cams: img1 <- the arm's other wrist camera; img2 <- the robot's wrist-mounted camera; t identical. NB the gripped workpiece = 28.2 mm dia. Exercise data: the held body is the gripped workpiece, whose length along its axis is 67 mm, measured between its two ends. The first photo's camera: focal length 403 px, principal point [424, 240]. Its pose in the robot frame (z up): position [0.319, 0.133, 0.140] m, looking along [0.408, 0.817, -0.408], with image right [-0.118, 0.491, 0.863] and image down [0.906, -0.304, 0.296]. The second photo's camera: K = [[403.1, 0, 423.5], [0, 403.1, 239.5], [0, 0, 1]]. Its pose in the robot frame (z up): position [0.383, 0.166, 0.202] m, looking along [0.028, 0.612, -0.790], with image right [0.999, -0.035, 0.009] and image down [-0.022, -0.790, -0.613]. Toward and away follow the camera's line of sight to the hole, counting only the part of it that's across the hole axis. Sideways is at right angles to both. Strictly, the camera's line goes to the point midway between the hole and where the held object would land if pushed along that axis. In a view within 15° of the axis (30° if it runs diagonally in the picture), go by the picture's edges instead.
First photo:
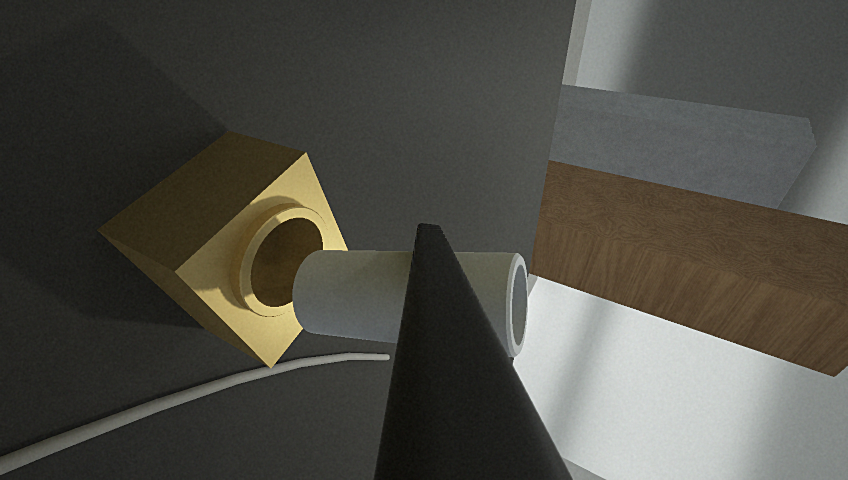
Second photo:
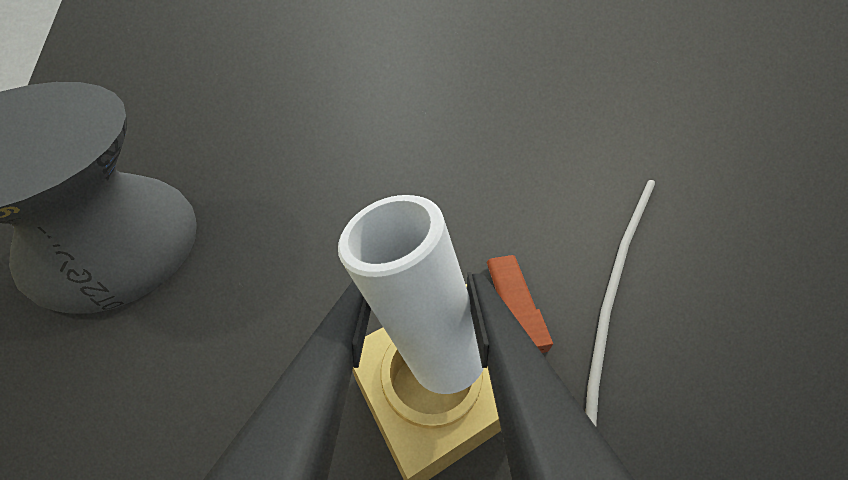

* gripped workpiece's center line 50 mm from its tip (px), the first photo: [460, 300]
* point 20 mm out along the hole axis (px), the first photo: [334, 282]
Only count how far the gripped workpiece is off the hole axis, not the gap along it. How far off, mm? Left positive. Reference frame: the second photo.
-5.7 mm
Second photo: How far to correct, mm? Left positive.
5.7 mm
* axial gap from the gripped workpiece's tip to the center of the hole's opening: 14.5 mm
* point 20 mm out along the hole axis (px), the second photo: [432, 350]
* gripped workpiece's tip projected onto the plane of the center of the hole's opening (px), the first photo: [290, 277]
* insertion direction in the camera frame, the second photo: [-0.01, 0.61, 0.79]
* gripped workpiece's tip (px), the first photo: [321, 291]
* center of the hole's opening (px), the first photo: [290, 262]
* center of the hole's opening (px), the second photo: [431, 370]
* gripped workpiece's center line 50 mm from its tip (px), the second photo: [408, 271]
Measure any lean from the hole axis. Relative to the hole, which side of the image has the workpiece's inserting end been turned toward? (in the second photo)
Right
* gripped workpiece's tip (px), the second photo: [448, 356]
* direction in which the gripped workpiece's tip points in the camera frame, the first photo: [-0.91, 0.00, 0.40]
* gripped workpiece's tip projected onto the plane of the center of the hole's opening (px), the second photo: [446, 370]
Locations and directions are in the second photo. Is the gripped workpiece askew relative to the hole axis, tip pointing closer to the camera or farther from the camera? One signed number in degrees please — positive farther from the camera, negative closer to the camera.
-4
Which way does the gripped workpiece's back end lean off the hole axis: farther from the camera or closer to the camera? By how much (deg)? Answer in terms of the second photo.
farther, 4°
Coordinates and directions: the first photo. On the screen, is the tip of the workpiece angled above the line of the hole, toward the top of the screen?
No
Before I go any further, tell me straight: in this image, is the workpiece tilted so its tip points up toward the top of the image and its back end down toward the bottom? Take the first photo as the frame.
No
